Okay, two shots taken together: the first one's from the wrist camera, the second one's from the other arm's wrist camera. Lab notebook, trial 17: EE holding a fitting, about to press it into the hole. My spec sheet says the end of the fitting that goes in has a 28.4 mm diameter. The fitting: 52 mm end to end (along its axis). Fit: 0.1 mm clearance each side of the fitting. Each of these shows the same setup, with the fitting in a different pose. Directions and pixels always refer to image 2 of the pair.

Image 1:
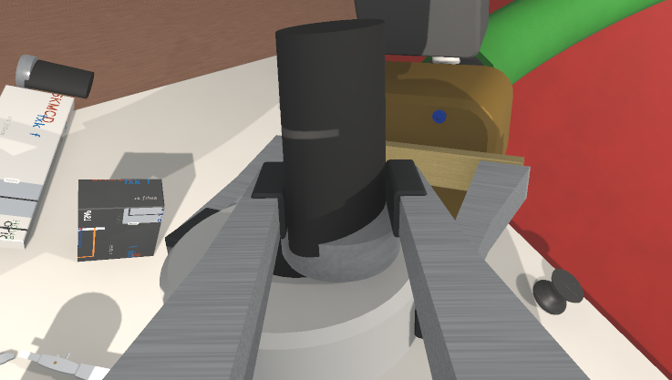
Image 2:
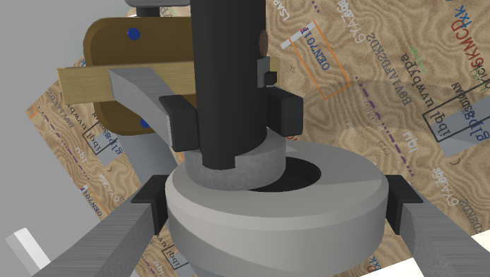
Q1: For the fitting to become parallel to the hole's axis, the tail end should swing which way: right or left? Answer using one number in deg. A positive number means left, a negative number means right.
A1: 1
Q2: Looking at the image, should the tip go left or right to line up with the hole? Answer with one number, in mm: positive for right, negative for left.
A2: 10.3
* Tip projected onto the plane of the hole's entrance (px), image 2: [236, 172]

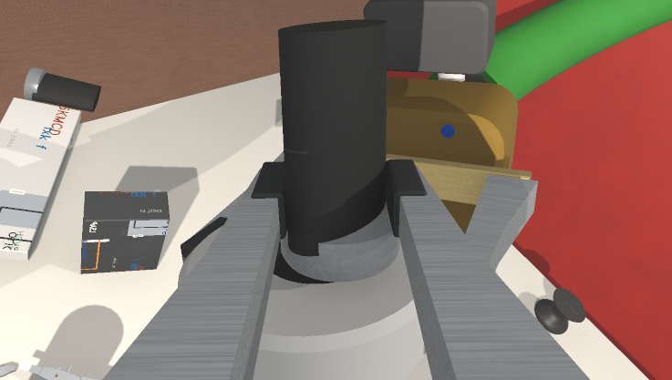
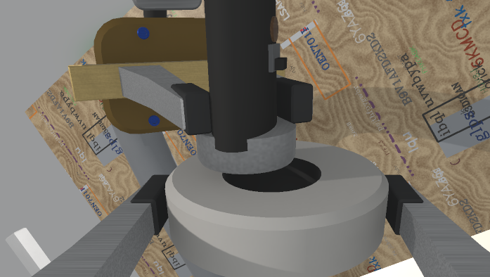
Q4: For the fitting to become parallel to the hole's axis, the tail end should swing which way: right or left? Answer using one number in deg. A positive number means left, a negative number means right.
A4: 0
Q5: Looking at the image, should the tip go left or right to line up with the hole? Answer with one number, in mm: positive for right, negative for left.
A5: 7.1
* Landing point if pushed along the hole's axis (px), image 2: [247, 168]

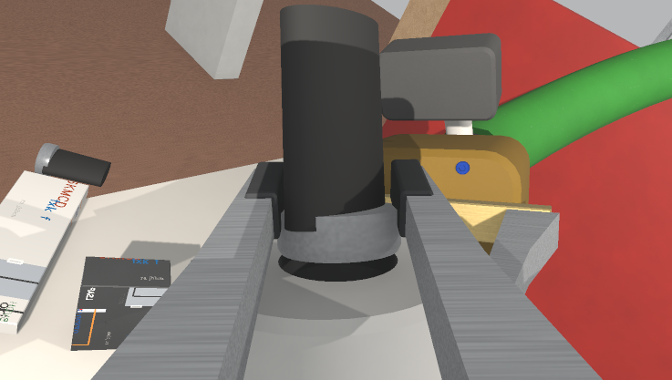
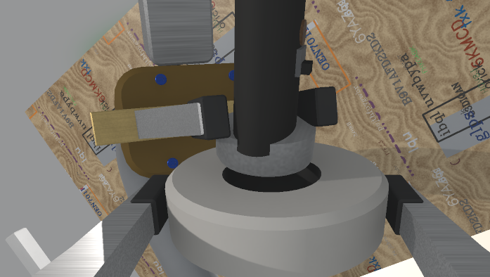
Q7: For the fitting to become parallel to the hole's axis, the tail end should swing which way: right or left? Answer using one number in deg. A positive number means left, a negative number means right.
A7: 3
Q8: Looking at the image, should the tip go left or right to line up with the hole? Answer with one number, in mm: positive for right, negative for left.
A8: 2.0
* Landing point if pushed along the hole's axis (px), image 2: [264, 167]

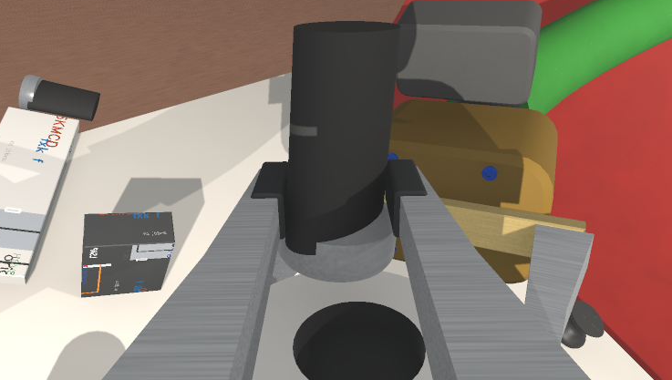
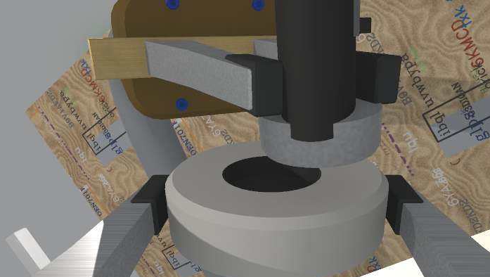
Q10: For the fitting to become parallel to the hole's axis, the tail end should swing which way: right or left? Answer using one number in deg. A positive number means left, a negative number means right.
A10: -4
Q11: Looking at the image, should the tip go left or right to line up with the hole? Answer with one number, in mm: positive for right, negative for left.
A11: -12.5
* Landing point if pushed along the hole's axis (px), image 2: [317, 192]

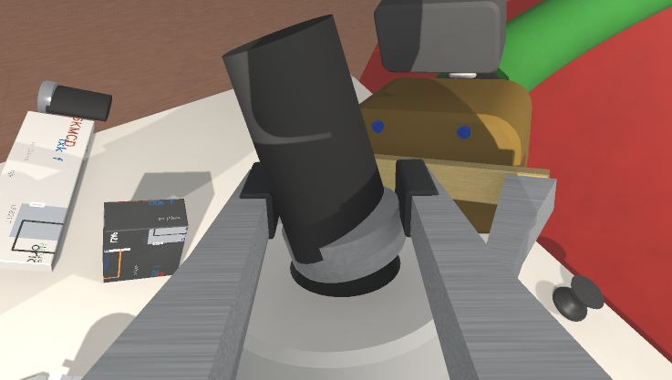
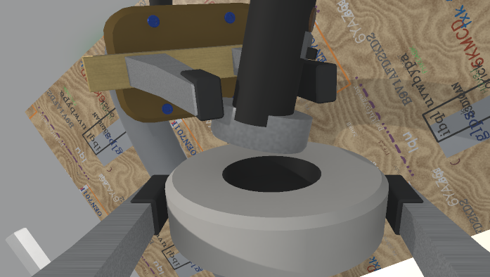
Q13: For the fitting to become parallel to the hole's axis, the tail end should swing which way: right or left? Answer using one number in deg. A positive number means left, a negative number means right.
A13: 12
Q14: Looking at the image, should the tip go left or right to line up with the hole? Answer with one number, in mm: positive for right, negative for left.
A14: 3.8
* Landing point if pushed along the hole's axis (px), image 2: [258, 166]

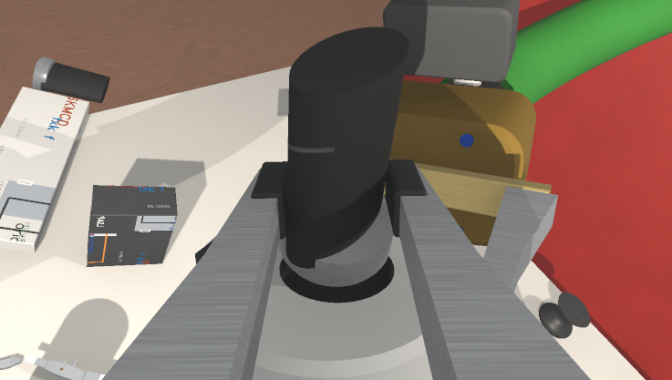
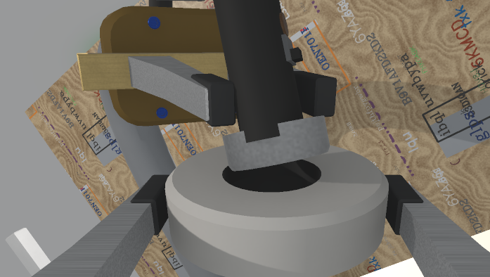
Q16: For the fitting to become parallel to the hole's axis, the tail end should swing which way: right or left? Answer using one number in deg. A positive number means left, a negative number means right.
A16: -11
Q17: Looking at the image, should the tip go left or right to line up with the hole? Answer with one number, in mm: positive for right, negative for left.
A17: -2.4
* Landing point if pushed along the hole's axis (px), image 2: [280, 176]
